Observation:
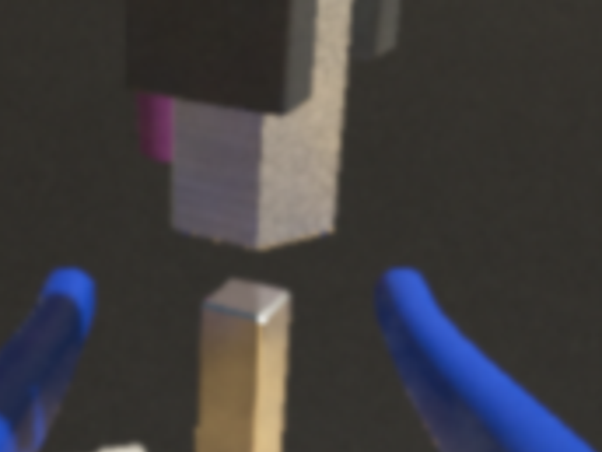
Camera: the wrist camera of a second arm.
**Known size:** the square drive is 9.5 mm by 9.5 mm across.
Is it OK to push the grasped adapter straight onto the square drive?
Yes. It's lined up and straight, so guide it straight on.
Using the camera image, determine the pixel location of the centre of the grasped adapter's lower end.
[249, 213]
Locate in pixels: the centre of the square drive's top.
[246, 296]
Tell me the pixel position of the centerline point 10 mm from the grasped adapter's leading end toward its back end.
[252, 141]
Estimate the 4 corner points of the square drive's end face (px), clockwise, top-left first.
[206, 301], [232, 278], [285, 291], [260, 315]
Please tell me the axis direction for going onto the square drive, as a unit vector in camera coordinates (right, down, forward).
[-0.03, 0.89, 0.45]
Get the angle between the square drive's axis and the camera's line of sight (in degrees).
63.4
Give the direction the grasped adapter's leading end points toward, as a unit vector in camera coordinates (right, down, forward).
[-0.03, 0.89, 0.45]
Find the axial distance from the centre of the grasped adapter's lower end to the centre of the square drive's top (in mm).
12.3
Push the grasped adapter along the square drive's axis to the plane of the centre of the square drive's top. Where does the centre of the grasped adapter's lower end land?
[246, 296]
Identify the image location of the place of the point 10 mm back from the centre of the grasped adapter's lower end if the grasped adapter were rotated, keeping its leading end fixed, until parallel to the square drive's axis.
[252, 141]
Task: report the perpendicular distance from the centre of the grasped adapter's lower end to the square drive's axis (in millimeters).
0.0
